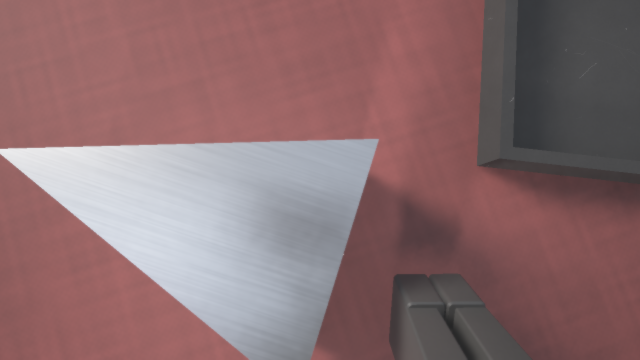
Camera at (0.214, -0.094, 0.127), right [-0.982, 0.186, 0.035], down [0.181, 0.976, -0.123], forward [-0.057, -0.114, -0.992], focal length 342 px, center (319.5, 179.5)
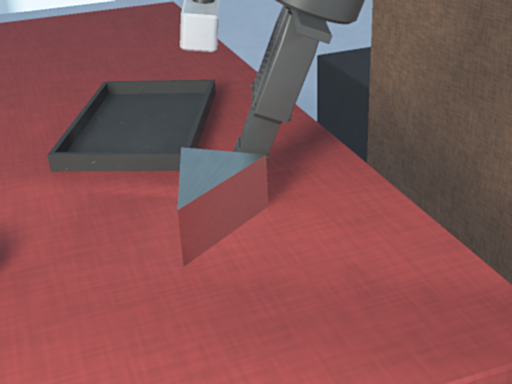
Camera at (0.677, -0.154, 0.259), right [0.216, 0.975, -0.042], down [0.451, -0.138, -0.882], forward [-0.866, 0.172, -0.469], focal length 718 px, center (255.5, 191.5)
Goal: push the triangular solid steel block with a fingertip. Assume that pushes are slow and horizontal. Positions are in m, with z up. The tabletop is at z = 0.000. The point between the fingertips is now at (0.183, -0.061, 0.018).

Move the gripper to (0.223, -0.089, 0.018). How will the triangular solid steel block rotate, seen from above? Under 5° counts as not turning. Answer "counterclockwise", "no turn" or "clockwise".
no turn

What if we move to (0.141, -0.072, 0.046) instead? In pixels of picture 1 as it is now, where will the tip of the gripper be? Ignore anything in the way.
(623, 257)

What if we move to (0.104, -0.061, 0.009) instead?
(634, 257)
